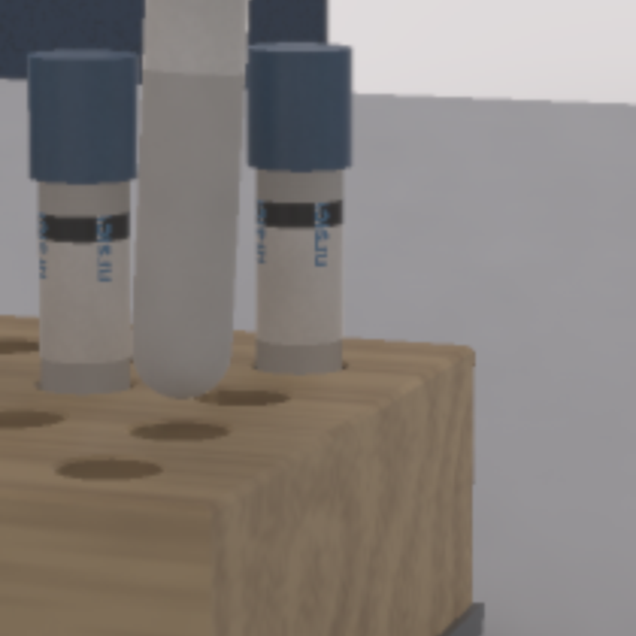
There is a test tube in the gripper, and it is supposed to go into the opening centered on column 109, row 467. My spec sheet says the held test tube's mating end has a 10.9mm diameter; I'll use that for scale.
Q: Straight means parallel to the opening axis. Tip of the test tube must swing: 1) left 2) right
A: 2
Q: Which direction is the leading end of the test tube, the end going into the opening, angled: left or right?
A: left
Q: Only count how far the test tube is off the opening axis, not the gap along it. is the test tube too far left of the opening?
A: no
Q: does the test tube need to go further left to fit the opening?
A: yes
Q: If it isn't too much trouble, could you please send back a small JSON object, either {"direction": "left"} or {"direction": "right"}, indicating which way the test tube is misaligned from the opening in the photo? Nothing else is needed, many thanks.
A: {"direction": "right"}
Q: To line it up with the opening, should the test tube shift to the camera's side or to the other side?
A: the camera's side
